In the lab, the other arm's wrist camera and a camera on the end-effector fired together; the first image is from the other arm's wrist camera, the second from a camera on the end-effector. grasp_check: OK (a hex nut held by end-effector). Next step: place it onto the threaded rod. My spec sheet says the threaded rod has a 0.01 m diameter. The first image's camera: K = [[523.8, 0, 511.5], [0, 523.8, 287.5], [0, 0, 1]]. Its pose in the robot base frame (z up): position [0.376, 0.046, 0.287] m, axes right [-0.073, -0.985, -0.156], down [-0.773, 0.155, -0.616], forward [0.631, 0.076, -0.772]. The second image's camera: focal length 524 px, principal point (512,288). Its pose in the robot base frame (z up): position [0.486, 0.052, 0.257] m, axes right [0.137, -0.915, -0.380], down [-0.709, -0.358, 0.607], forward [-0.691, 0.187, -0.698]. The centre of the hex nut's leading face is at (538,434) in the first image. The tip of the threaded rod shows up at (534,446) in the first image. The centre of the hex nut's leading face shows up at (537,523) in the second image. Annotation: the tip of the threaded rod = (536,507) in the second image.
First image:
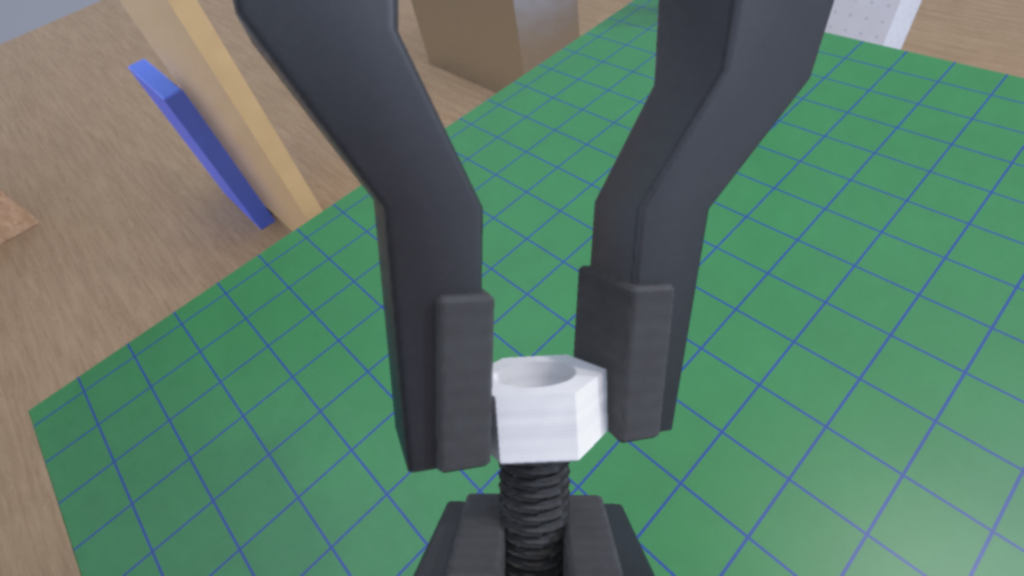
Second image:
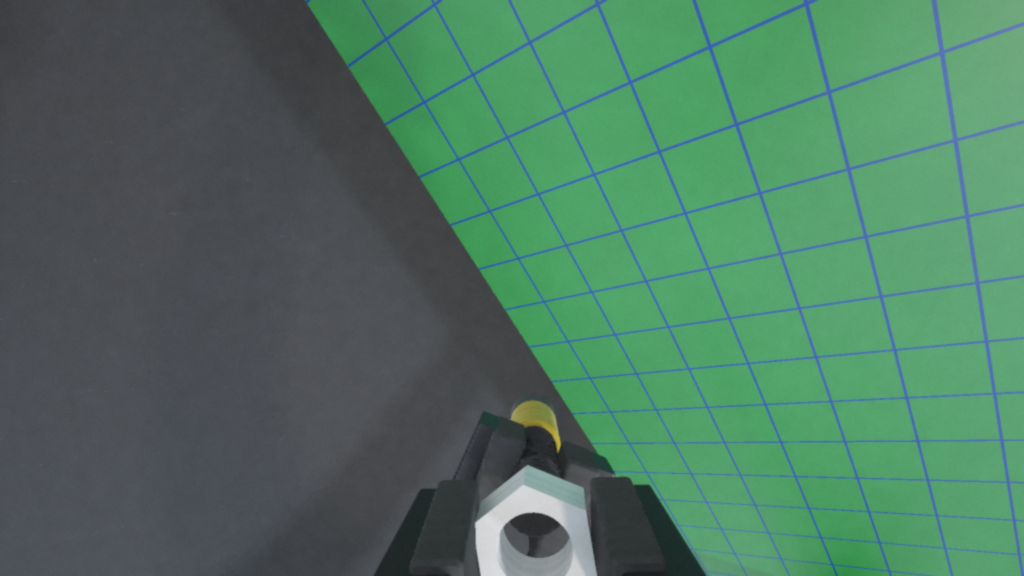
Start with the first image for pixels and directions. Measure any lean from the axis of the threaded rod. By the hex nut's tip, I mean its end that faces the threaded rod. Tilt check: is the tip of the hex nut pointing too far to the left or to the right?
right

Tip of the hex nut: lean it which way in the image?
Left

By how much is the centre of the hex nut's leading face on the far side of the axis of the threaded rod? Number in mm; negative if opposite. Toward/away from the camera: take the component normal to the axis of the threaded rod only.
-1.4

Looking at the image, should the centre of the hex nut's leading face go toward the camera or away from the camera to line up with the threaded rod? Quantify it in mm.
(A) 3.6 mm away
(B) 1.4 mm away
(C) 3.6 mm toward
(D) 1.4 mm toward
B
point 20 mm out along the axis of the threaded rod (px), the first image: (533,300)
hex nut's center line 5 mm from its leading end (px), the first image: (536,399)
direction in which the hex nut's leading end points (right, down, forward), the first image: [0.07, 0.99, 0.15]
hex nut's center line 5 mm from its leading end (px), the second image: (535,538)
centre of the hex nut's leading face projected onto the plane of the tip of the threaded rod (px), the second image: (537,517)
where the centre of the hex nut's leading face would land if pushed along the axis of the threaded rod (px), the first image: (538,450)
